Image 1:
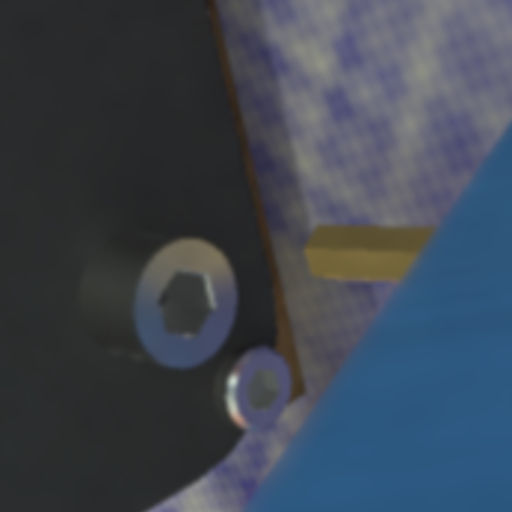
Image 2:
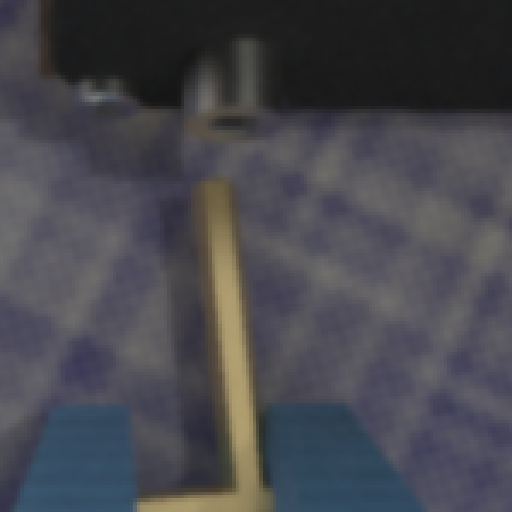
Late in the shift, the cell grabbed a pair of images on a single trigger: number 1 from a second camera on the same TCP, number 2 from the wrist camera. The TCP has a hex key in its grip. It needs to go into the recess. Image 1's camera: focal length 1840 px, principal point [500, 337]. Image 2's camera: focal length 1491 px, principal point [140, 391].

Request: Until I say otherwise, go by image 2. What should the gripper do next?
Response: Tilt the hex key's tail end 5° left, pivoting on its leading end. Twist it 2° clockwise, as seen from its tail end. Move the hex key 2.2 mm right and 11.7 mm closer to the camera. Then push it straight in.
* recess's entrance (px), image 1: [186, 303]
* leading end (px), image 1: [323, 251]
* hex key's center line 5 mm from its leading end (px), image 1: [370, 253]
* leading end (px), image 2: [212, 183]
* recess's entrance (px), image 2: [234, 124]
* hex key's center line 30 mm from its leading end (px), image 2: [246, 488]
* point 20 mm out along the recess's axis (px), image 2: [241, 341]
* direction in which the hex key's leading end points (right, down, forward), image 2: [-0.10, -0.98, 0.17]
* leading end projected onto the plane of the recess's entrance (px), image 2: [212, 167]
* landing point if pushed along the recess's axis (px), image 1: [308, 249]
